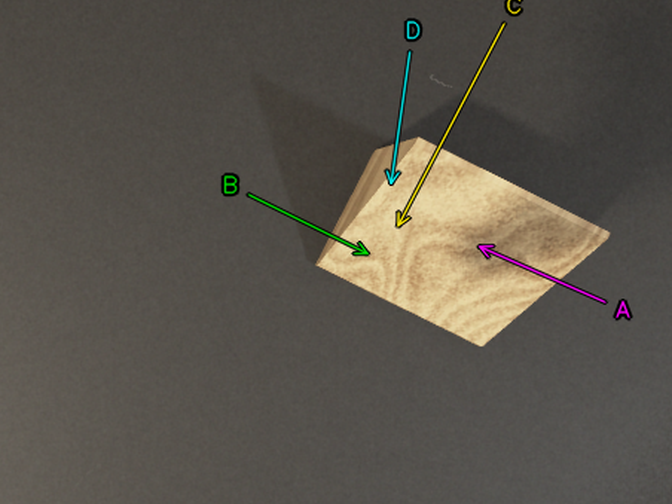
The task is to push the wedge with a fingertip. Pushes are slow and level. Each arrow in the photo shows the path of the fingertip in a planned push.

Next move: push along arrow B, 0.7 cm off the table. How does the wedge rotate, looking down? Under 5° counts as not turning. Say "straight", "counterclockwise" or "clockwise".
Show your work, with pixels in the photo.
The push goes from (248, 194) to (367, 253).
In the photo, it goes mostly right.
The center of mass is at (452, 232). Projected to the push's height, it's at (443, 232).
The push's line passes below the center of mass.
Pushing right, below the center of mass, turns it counterclockwise.
Answer: counterclockwise
